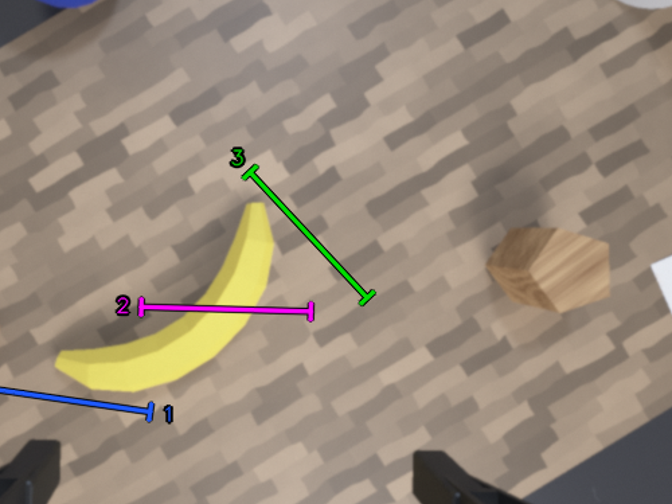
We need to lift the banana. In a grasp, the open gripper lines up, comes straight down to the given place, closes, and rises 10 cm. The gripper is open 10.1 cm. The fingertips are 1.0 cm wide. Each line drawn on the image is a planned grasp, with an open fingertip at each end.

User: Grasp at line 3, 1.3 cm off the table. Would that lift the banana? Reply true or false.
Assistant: false
